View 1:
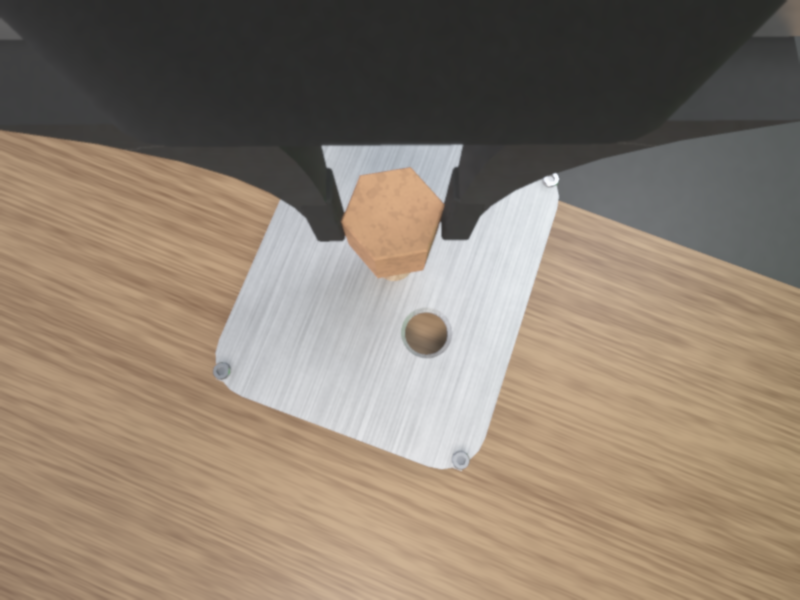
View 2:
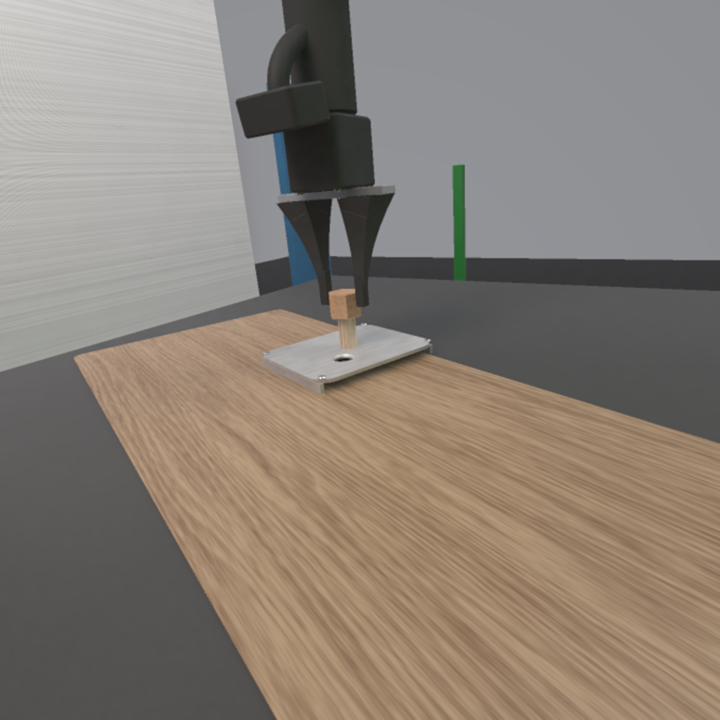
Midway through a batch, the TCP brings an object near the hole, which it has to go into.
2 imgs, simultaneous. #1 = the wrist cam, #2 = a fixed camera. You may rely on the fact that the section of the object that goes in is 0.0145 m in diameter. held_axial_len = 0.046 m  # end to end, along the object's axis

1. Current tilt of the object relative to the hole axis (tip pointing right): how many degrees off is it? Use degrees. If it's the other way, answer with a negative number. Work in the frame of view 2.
0
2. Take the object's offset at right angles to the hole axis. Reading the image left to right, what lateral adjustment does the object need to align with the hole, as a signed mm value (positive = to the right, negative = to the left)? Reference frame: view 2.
-5.7 mm
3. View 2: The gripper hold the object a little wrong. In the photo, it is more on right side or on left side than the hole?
Right side
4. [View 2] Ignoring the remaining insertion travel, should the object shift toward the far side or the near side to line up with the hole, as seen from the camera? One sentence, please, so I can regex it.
It should shift toward the near side.
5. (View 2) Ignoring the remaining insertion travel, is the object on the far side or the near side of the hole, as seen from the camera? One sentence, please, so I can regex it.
It is on the far side.
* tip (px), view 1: (394, 261)
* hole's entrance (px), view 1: (426, 332)
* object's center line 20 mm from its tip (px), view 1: (393, 243)
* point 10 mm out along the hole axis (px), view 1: (428, 328)
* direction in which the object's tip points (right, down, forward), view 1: [-0.01, 0.19, 0.98]
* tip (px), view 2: (349, 346)
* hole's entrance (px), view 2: (343, 357)
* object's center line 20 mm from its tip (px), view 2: (346, 323)
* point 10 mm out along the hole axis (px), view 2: (341, 345)
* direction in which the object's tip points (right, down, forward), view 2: [0.09, 0.94, 0.33]
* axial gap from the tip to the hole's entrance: 0.2 mm
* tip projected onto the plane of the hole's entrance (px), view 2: (349, 346)
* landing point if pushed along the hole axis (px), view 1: (394, 261)
